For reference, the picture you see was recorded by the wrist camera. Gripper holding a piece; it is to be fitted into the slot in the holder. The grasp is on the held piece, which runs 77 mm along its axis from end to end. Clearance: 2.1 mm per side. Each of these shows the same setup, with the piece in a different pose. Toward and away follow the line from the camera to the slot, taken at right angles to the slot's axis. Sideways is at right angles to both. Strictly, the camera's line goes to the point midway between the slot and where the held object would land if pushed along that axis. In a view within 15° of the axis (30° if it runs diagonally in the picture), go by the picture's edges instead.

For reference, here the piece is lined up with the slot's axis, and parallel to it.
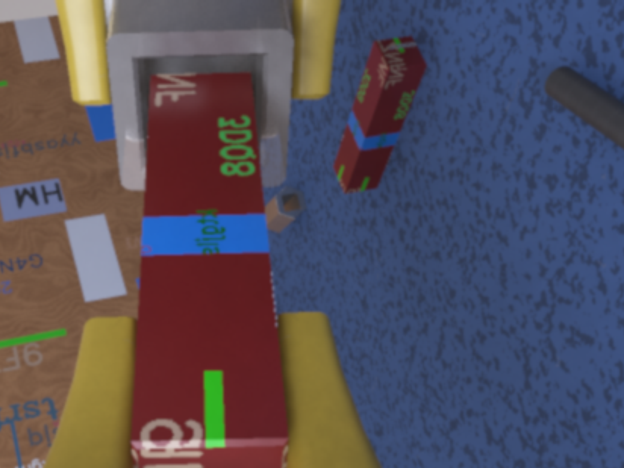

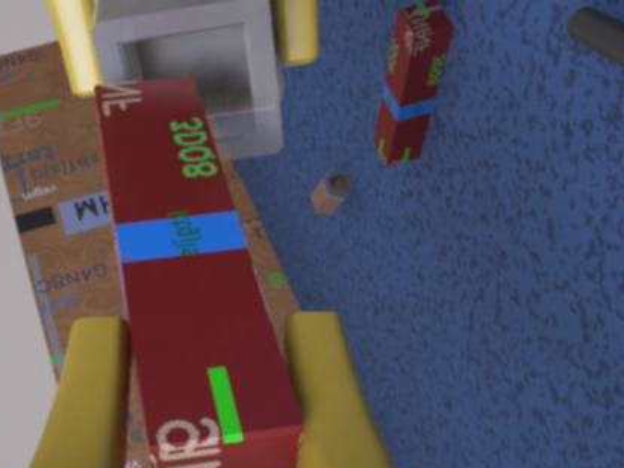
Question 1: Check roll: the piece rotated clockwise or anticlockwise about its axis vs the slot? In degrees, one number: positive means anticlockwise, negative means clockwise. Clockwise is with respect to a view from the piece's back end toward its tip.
-7.6

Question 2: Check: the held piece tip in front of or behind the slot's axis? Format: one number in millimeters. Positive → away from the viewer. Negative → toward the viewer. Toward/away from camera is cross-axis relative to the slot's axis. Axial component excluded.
+1.7

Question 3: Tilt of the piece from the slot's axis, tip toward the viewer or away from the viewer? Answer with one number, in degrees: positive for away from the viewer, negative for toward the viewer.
+1.1
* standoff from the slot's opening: 8.1 mm

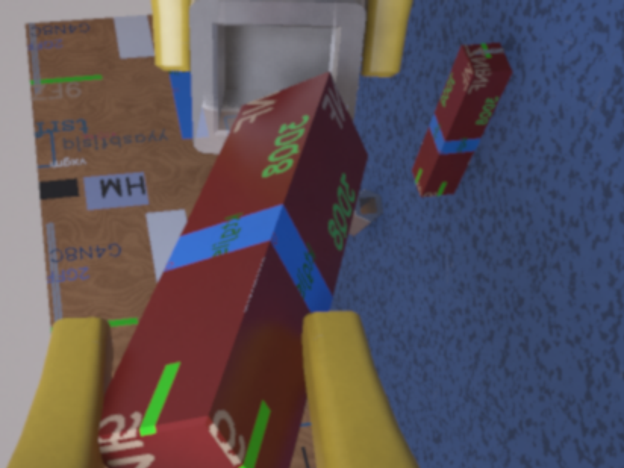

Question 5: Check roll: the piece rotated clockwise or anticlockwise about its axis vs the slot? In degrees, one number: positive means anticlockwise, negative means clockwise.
+28.6

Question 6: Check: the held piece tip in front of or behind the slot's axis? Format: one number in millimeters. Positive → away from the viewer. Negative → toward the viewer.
+0.7

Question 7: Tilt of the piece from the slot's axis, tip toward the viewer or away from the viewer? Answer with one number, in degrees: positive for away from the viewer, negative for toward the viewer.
+1.0
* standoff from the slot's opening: 13.6 mm

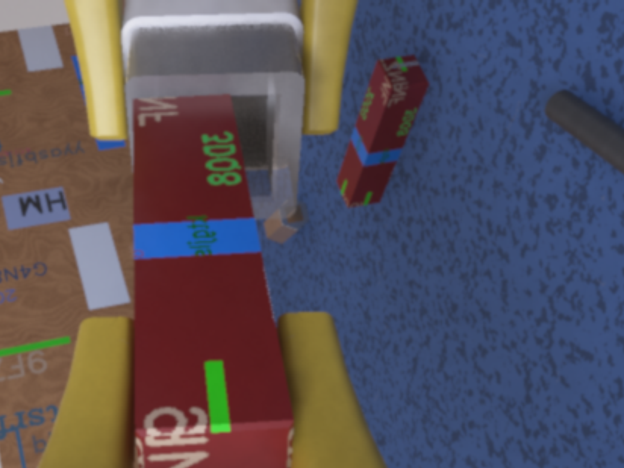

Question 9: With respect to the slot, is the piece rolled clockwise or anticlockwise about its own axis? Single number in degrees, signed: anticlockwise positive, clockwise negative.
0.0

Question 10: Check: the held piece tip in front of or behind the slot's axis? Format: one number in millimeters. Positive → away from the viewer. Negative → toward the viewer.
-3.5

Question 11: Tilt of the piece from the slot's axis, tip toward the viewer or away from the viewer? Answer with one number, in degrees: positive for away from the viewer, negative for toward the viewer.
+4.3
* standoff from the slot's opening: 1.1 mm

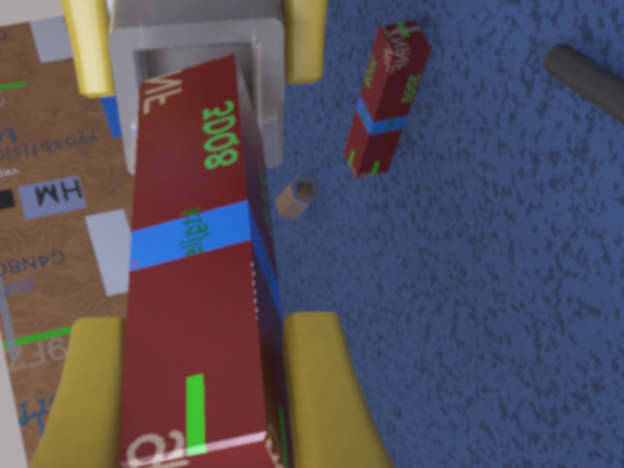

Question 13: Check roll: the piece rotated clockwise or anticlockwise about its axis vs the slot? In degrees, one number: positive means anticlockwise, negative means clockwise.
+14.7

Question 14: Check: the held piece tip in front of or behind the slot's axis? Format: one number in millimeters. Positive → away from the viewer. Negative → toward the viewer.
-4.8

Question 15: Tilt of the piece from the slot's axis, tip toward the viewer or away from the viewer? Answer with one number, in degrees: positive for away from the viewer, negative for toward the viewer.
-1.3
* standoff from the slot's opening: 9.9 mm

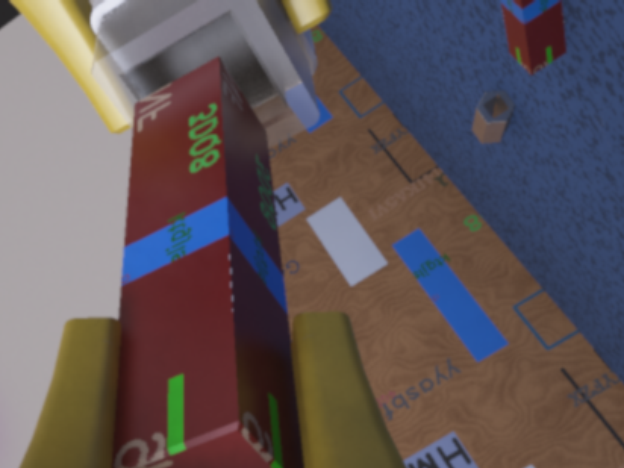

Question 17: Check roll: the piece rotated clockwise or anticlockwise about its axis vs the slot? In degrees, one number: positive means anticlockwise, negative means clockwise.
0.0

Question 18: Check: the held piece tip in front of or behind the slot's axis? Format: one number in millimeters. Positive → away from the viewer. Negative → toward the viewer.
+1.3

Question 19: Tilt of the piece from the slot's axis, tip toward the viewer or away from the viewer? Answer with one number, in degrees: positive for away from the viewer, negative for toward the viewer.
0.0
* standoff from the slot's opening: 4.8 mm

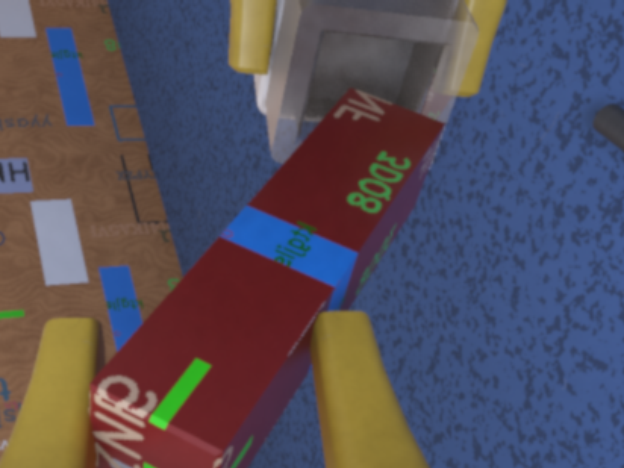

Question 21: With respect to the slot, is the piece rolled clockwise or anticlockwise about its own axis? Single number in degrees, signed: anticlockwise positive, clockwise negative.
+0.1

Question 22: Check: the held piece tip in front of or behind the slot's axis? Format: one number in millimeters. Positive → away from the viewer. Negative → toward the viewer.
+3.0

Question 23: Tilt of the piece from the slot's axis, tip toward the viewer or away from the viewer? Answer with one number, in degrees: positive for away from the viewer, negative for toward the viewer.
+13.5
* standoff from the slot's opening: 11.5 mm

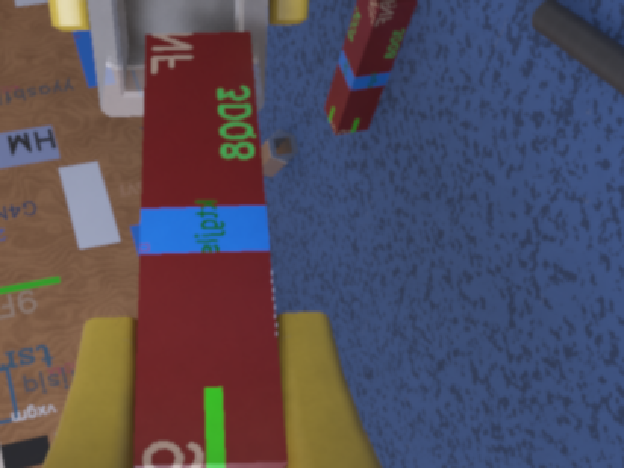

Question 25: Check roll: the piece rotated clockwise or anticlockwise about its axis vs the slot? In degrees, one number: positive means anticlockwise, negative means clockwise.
0.0

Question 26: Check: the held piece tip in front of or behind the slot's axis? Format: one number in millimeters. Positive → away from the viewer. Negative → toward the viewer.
-0.2

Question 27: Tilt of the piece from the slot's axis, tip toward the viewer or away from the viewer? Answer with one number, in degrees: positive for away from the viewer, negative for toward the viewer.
-5.2
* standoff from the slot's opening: 11.4 mm
